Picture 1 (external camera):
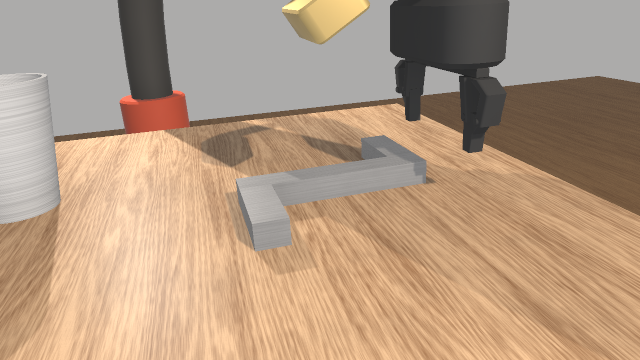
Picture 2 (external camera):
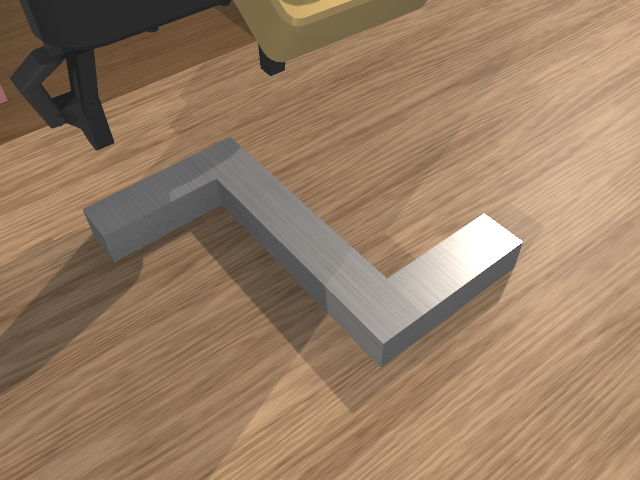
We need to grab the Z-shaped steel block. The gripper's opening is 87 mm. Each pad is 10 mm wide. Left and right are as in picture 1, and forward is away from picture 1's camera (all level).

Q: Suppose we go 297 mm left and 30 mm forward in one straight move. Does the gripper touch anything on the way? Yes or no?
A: Yes
